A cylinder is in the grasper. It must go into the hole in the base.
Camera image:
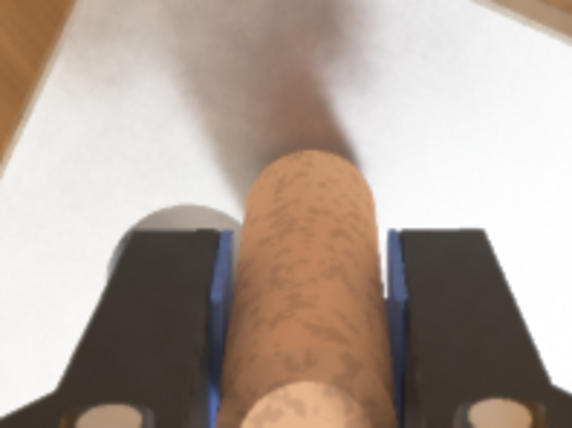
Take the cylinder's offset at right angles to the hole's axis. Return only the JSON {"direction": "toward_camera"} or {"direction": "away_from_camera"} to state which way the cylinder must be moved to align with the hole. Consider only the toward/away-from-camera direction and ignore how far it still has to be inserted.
{"direction": "away_from_camera"}
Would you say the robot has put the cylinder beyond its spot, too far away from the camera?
No
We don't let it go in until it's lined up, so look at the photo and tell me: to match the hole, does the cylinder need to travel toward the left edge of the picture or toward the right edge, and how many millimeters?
Toward the left edge, 13.5 mm
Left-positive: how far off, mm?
-13.5 mm
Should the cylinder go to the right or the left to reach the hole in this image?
The left
